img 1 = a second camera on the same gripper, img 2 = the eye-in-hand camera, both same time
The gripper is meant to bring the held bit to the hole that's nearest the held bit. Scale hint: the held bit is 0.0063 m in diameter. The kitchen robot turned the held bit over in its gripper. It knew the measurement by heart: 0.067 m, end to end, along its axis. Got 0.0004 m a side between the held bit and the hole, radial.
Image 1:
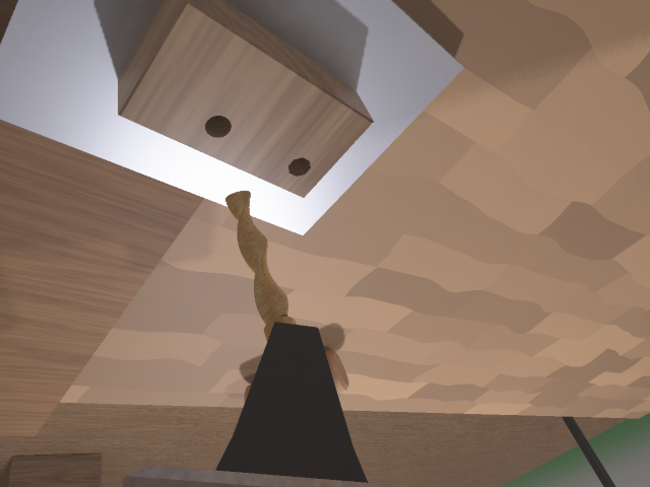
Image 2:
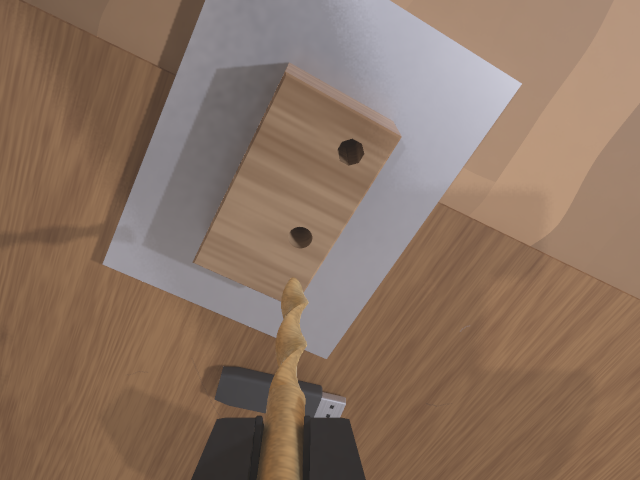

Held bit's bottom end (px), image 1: (237, 195)
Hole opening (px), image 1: (218, 126)
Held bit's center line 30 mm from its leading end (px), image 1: (269, 294)
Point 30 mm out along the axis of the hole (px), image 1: (234, 199)
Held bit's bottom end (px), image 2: (296, 288)
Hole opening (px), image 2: (300, 237)
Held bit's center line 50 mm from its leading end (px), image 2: (281, 459)
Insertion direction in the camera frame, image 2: [0.00, -0.46, 0.89]
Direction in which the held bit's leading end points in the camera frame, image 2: [0.00, -0.40, 0.91]
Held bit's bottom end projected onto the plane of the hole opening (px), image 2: (300, 234)
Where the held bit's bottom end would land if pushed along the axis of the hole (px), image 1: (221, 127)
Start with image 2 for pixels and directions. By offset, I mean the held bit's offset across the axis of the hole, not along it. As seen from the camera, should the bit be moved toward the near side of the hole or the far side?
far
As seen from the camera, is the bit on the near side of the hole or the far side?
near
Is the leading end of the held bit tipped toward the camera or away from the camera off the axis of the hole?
Away
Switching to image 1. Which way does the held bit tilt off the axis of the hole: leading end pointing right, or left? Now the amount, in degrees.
Left, 3°
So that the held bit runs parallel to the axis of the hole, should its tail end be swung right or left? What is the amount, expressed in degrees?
Left, 3°
